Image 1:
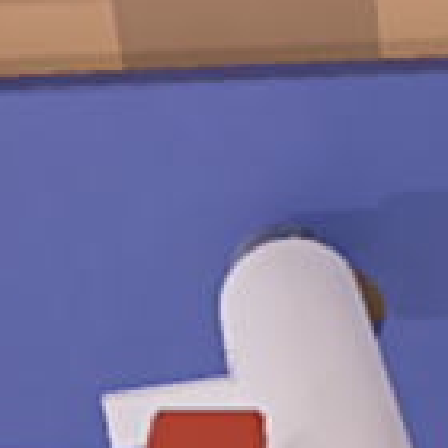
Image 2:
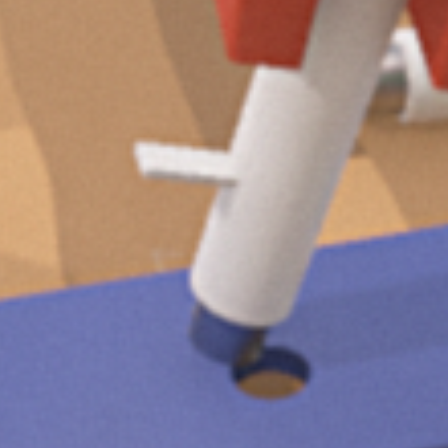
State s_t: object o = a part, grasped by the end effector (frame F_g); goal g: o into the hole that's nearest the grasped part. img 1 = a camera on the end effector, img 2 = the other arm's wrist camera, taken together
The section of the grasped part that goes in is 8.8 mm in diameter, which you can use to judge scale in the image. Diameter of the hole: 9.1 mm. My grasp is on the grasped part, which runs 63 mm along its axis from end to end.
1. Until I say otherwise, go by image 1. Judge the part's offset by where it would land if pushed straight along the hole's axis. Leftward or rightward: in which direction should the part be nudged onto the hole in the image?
Rightward

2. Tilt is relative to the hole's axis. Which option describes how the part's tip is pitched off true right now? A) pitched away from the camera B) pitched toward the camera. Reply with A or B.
A

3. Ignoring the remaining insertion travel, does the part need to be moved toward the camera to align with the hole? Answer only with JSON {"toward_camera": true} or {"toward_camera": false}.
{"toward_camera": false}

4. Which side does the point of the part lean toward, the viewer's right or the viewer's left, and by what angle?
The viewer's left, 16°
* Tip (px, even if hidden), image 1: (280, 268)
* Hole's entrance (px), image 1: (334, 310)
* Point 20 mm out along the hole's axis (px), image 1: (290, 432)
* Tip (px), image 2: (224, 341)
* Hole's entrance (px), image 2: (270, 372)
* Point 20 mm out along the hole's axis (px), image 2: (270, 224)
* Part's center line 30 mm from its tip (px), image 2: (306, 105)
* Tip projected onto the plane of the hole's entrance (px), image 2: (224, 351)
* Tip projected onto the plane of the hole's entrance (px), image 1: (283, 261)
